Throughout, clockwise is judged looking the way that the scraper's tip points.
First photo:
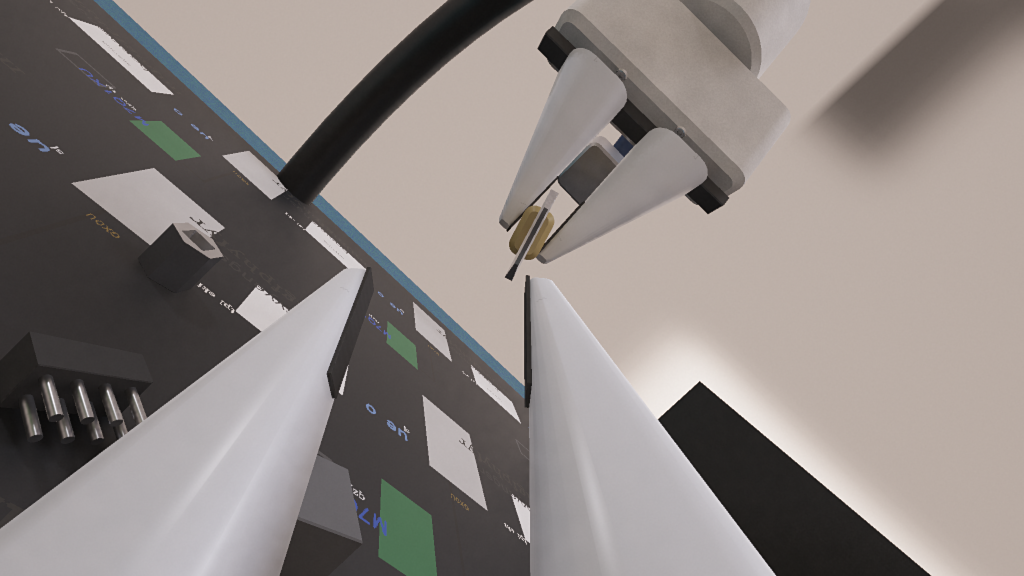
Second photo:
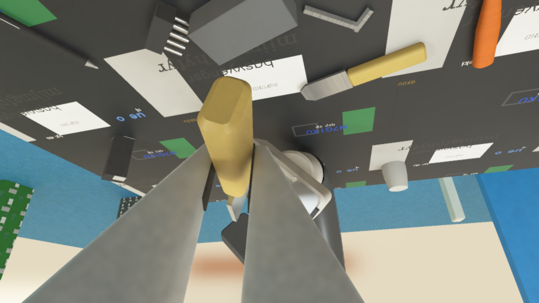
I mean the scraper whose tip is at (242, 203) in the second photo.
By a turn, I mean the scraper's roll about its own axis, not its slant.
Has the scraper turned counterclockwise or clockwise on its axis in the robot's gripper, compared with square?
Clockwise
